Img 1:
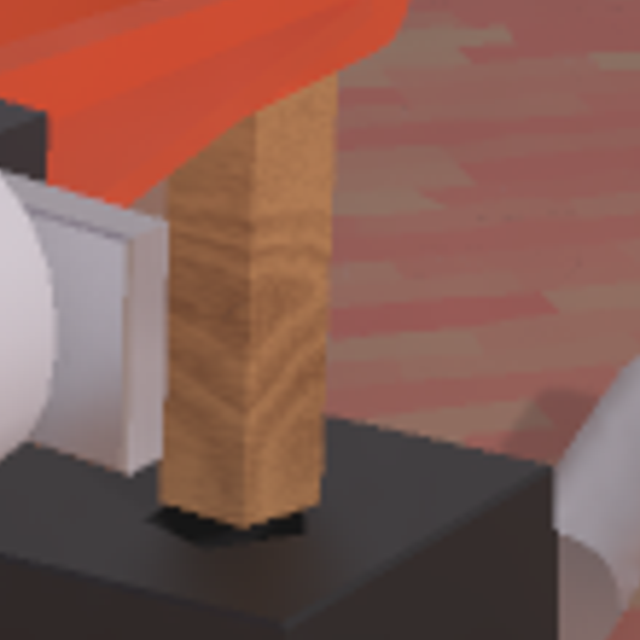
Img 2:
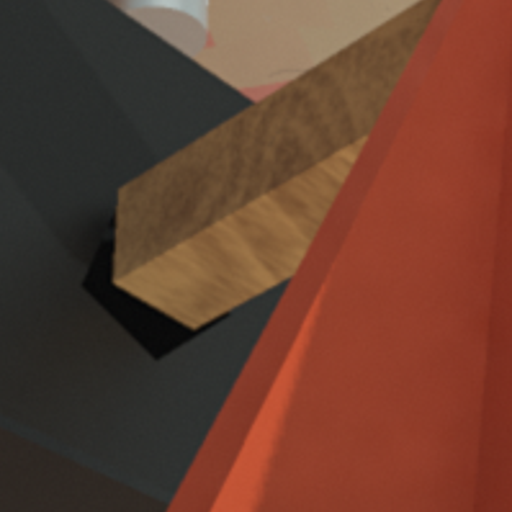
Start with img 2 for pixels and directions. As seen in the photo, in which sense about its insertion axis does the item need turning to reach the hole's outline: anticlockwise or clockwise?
clockwise
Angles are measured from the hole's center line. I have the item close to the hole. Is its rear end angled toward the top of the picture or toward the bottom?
Bottom
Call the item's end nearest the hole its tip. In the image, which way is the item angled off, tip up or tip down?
Tip up
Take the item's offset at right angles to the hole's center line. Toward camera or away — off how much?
2 mm away from the camera.
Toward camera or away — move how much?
2 mm toward the camera.
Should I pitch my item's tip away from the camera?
Yes.
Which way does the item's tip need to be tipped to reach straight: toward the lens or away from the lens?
Away from the lens, by 2°.
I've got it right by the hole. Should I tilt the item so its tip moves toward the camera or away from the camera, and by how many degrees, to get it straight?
Tip away from the camera, 2°
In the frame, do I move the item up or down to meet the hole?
down
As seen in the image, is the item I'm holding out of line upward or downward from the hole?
upward
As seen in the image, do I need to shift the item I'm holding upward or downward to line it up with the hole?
downward
